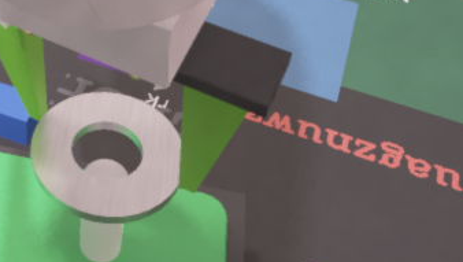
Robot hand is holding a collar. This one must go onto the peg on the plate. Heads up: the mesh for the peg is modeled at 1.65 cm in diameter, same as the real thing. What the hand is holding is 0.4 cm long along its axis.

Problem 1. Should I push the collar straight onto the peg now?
Yes. It's lined up and straight, so guide it straight on.
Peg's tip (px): [105, 177]
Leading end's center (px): [106, 157]
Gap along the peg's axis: 8.4 mm
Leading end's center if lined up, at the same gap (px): [107, 163]
